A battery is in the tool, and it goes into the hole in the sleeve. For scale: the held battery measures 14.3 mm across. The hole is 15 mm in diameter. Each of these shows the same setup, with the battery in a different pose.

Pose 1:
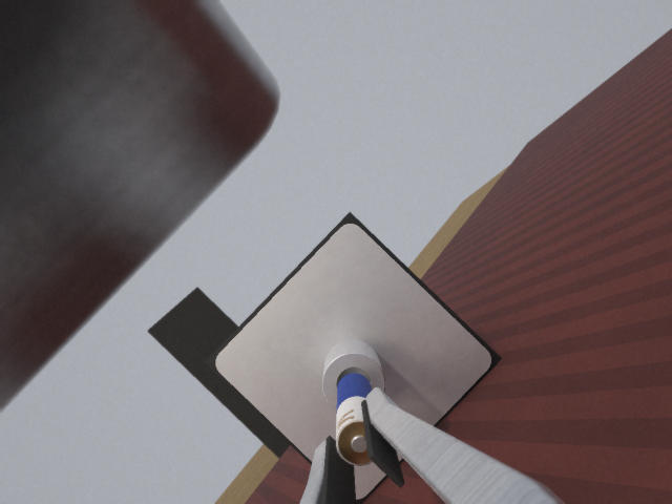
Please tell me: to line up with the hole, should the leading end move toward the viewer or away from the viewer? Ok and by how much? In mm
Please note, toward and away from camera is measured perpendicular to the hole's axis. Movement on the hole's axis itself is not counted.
0.0 mm
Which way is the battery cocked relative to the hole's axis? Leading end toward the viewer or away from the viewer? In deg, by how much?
0°

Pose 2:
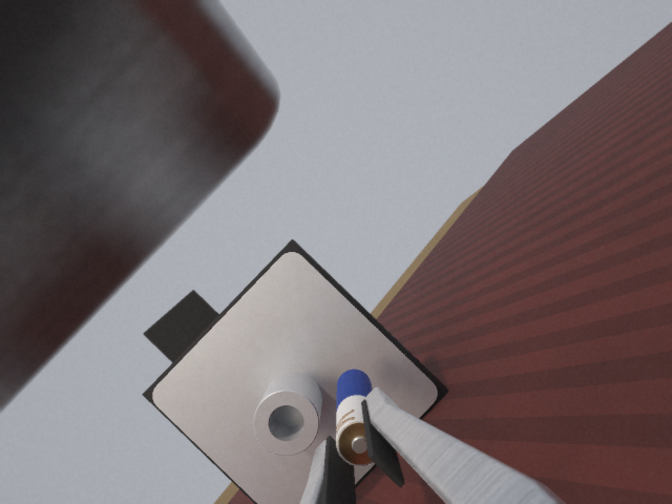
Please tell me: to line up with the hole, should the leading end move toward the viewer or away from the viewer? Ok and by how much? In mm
Away, 19.4 mm
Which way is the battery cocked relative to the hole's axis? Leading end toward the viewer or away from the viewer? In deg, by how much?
Toward, 2°

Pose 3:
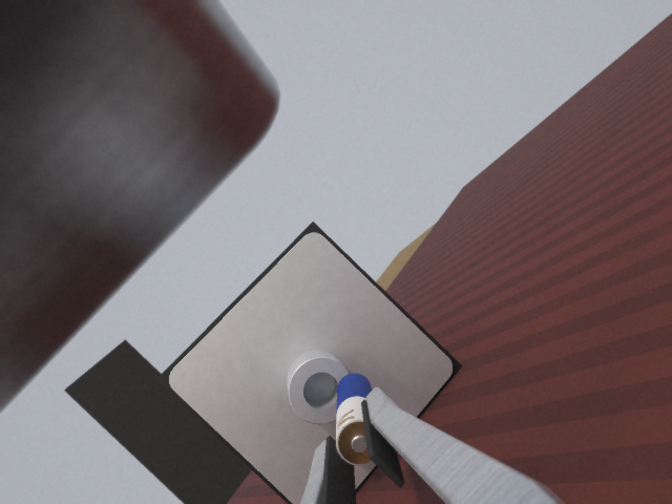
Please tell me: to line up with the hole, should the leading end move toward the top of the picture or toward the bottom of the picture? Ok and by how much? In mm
Down, 0.5 mm
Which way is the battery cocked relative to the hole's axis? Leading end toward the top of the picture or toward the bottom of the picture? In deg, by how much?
Up, 7°

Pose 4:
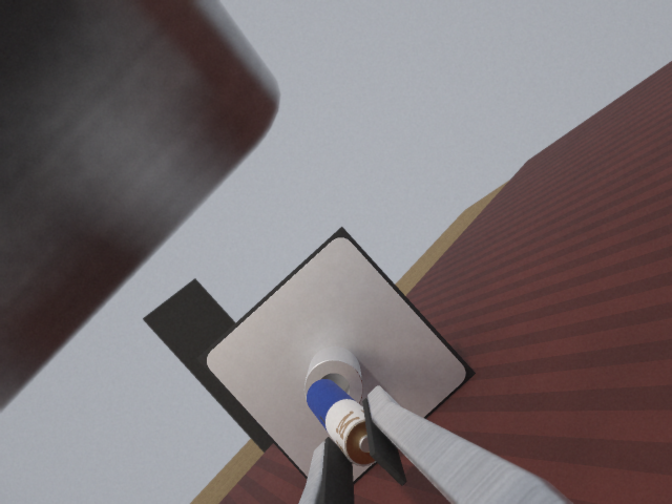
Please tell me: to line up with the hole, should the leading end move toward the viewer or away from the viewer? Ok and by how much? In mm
Away, 4.1 mm
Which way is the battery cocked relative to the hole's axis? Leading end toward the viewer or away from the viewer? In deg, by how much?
Away, 4°

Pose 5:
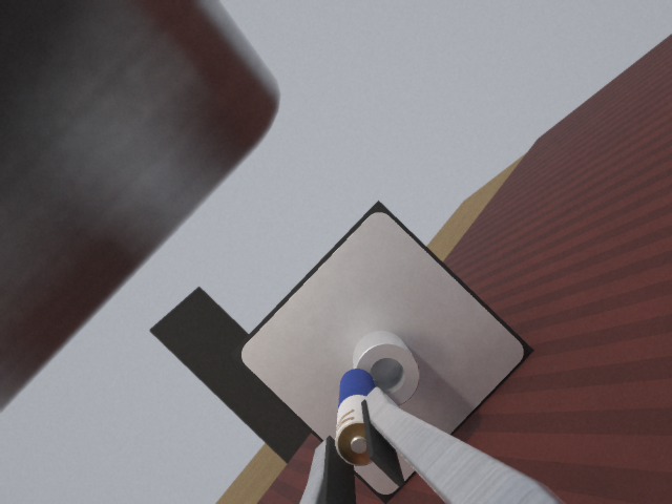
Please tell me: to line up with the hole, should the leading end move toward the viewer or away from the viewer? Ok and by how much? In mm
Toward, 0.1 mm
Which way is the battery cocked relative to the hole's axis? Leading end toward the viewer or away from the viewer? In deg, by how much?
Toward, 2°

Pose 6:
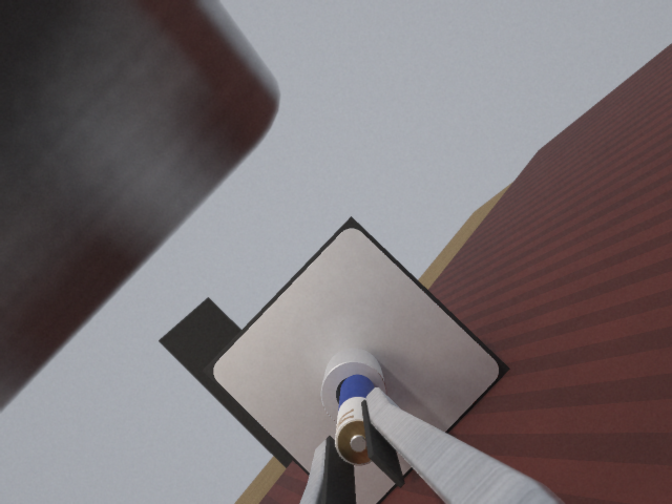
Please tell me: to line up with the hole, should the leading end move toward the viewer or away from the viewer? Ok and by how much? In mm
Away, 1.2 mm
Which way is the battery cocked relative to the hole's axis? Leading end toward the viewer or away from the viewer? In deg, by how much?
0°

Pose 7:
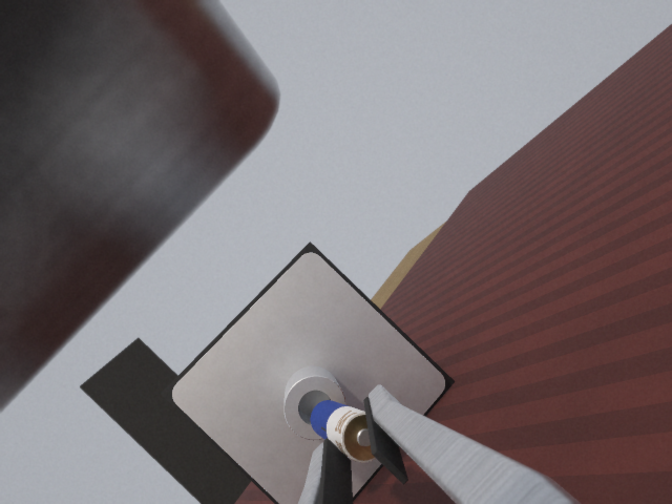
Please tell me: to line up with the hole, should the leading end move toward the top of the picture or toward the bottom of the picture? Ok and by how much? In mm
Up, 1.3 mm
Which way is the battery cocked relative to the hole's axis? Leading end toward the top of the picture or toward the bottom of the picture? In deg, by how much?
Down, 8°

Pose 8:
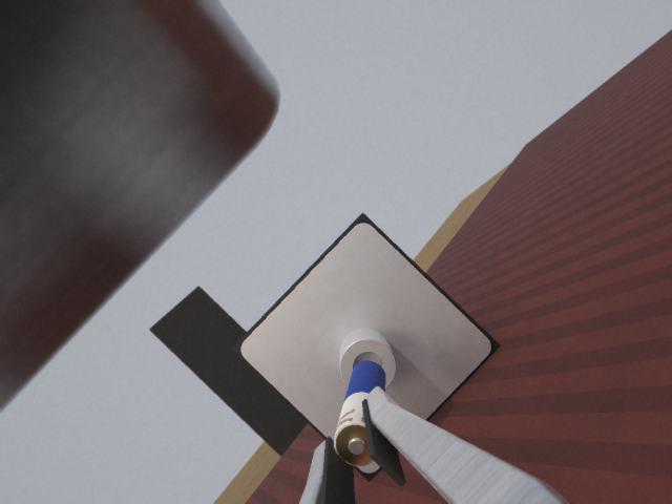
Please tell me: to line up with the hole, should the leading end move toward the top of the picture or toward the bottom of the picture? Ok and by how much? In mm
Down, 4.1 mm
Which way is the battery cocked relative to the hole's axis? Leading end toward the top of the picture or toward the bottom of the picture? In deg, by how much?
Up, 7°
